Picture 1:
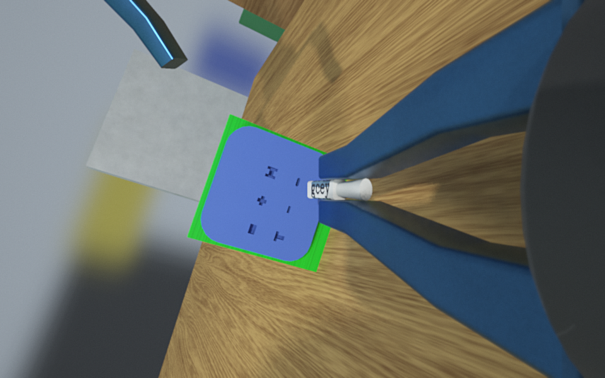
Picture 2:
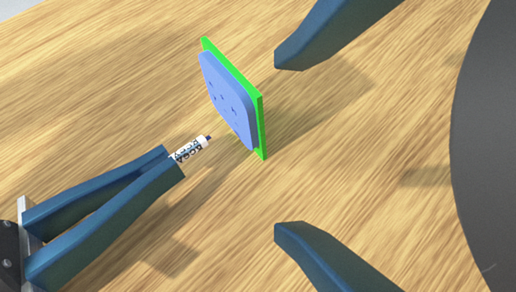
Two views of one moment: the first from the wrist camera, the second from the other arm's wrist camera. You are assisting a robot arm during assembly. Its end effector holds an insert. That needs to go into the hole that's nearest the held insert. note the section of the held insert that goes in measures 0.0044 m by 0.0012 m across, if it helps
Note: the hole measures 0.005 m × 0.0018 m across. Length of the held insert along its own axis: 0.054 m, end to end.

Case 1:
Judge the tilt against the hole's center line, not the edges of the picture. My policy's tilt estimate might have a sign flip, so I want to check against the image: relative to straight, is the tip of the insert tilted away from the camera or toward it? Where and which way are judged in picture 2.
The tip is tilted away from the camera.
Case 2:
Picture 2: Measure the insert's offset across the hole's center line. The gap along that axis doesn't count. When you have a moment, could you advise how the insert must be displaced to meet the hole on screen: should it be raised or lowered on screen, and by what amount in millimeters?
Lowered, 2.4 mm
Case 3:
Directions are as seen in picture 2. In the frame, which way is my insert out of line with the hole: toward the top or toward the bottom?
top
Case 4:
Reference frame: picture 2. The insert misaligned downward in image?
No
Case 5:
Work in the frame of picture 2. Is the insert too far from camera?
Yes
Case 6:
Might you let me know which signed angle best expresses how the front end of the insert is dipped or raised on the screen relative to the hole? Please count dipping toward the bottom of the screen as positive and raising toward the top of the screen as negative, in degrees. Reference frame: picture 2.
-3°
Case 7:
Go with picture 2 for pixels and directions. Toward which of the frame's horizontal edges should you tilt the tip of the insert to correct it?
Toward the bottom edge
